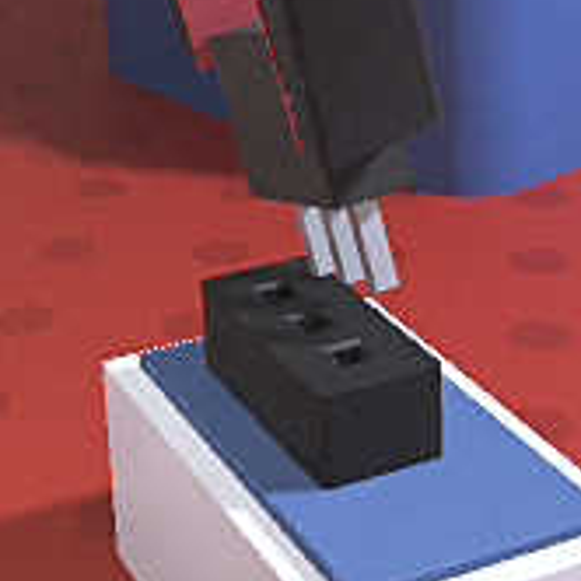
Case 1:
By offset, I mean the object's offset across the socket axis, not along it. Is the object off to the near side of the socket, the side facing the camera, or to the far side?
far
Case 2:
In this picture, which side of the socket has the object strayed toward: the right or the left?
It has strayed toward the right.
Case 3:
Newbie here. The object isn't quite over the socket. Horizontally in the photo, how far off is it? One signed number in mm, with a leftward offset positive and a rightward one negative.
-6 mm
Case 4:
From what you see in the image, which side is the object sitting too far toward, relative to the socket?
The right
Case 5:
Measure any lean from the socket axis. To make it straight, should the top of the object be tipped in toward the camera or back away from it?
It should be tipped 13.5 degrees in toward the camera.
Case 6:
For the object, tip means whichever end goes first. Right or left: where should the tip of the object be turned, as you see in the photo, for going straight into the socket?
left
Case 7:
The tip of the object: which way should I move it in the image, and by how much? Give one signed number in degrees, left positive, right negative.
13.6°
